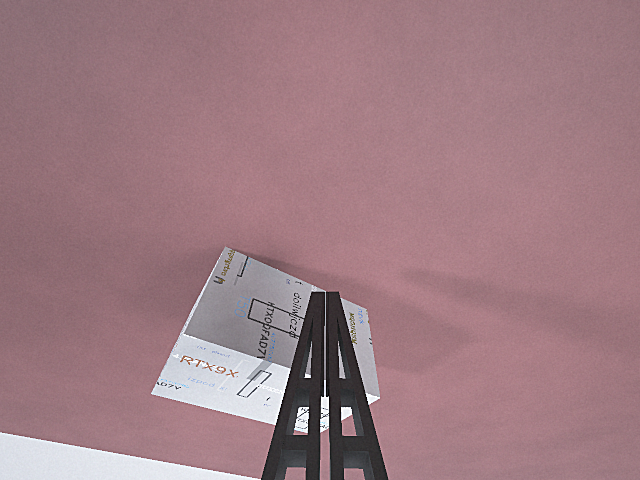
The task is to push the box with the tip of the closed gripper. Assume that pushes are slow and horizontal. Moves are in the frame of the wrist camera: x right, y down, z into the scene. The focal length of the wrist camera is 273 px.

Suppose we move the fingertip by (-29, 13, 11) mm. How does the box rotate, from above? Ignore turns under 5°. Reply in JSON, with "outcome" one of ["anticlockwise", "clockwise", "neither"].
{"outcome": "anticlockwise"}

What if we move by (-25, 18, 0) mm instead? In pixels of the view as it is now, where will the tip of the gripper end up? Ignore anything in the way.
(243, 357)

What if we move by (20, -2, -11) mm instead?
(402, 298)

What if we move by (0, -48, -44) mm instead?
(331, 19)

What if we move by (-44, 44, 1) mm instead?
(180, 442)
